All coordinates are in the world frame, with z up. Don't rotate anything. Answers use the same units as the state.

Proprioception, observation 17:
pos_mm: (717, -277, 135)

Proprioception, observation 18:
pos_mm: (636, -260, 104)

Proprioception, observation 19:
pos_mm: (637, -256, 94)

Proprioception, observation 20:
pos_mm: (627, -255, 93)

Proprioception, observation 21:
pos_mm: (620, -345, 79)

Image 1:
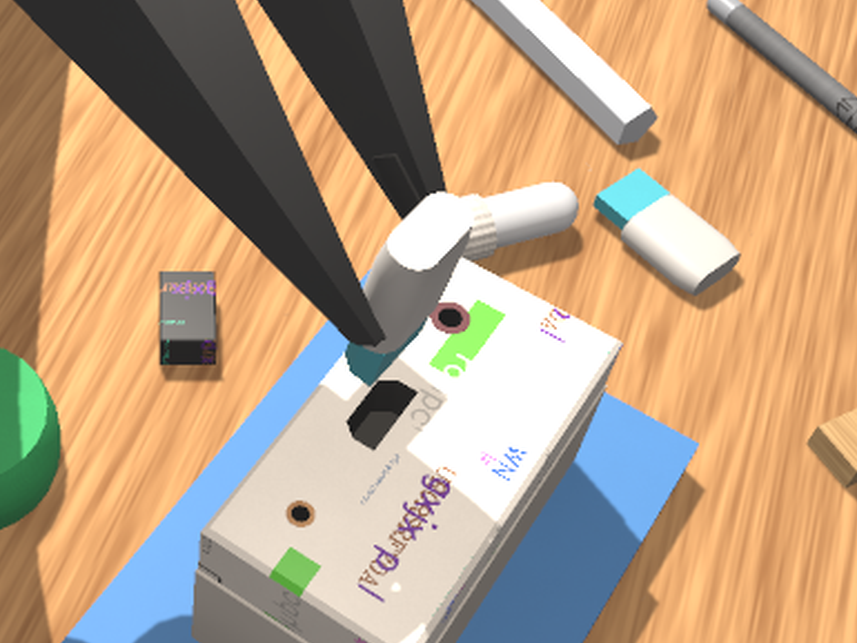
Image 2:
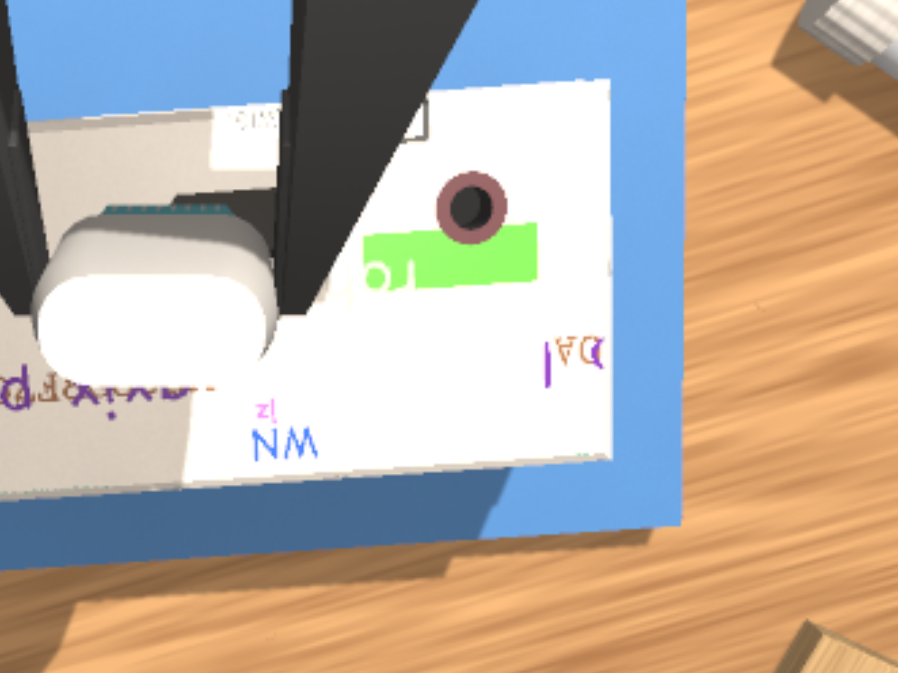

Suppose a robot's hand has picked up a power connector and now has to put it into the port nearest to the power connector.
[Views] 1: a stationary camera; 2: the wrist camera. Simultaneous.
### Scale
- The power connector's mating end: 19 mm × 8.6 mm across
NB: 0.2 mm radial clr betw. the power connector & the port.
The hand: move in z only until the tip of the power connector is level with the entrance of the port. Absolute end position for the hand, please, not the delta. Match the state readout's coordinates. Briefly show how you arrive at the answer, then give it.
Now at (620, -345, 79)
Move by (0, 0, -33)
x: 620 + 0 = 620
y: -345 + 0 = -345
z: 79 - 33 = 46
So: (620, -345, 46)
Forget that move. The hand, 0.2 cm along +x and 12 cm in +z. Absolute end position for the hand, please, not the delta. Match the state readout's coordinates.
(622, -345, 199)
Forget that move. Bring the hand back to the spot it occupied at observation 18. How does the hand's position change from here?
(16, 85, 25)
